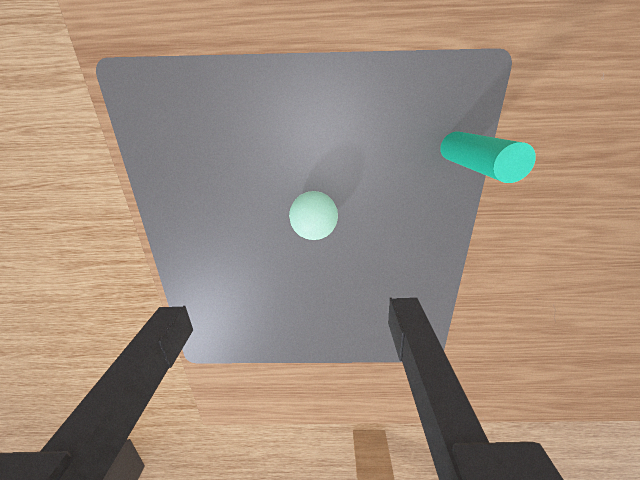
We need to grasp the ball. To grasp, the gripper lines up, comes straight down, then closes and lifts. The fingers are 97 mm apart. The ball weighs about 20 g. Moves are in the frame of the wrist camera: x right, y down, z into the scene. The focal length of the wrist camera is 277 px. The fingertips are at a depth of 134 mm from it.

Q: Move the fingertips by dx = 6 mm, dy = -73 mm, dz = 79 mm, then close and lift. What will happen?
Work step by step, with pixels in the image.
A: Open fingertips: (245, 194) and (370, 188)
Their height above the table: 26 mm
Way in: clear.
The fingers overlap it by 7 mm from their tips.
They only catch its edge, so the first finger pushes it aside.
Answer: A finger catches its edge, and pushes it aside.

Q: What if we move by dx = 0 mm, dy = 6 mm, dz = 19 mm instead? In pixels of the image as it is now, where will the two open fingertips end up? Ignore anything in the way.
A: (205, 319) and (380, 312)

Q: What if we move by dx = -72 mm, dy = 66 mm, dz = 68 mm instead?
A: (136, 381) and (266, 377)

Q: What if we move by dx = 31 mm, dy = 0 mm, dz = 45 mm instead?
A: (269, 298) and (420, 292)

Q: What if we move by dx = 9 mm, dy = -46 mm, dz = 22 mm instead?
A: (224, 226) and (395, 218)

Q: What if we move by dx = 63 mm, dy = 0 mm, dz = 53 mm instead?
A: (319, 295) and (463, 290)

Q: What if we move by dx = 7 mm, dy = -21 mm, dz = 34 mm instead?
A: (226, 268) and (386, 261)

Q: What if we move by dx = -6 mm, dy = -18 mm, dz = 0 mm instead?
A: (177, 281) and (376, 273)

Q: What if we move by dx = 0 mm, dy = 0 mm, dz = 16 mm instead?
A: (203, 309) and (381, 302)
